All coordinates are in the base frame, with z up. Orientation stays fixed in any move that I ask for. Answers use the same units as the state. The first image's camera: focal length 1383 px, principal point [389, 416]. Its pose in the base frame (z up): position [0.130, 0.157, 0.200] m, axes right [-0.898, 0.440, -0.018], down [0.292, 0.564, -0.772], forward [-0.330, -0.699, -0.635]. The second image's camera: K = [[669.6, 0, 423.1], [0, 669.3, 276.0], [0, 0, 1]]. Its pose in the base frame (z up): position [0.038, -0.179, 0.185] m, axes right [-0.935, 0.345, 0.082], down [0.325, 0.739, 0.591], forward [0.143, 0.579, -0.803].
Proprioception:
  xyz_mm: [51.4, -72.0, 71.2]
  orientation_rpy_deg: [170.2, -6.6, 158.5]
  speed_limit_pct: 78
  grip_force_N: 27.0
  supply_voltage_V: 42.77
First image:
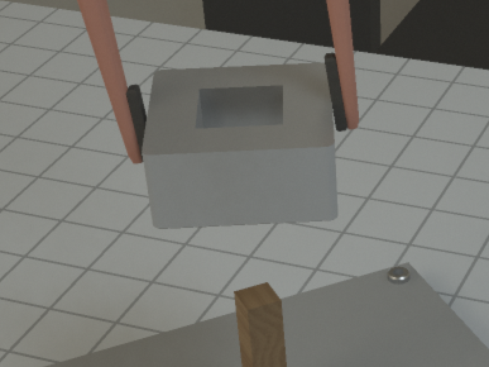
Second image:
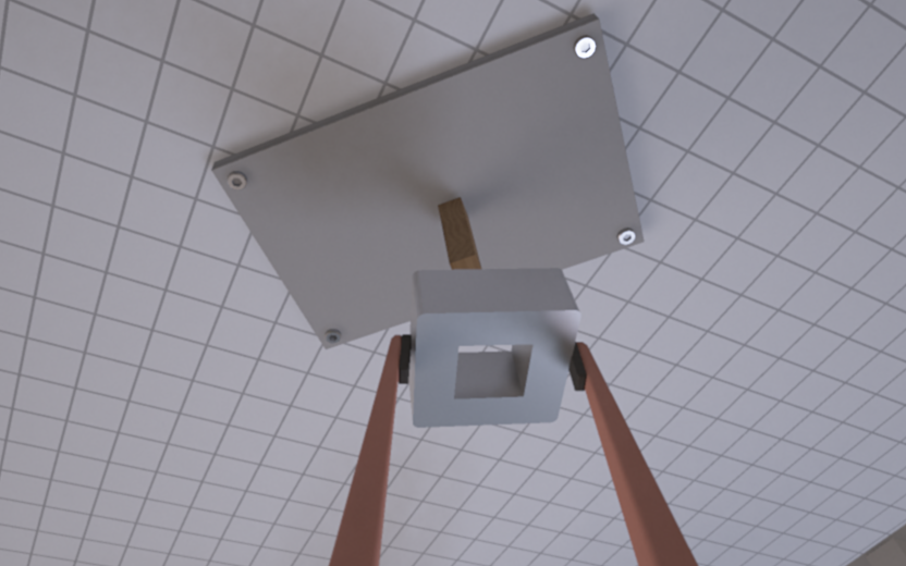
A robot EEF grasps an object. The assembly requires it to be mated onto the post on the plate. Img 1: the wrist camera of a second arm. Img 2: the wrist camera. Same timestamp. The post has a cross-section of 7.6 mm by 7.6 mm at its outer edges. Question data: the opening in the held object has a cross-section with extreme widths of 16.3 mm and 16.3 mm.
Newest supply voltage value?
42.77 V
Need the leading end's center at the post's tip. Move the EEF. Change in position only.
[0.7, 1.8, -26.4]
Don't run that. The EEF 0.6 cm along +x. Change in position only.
[6.0, 0.0, 0.0]
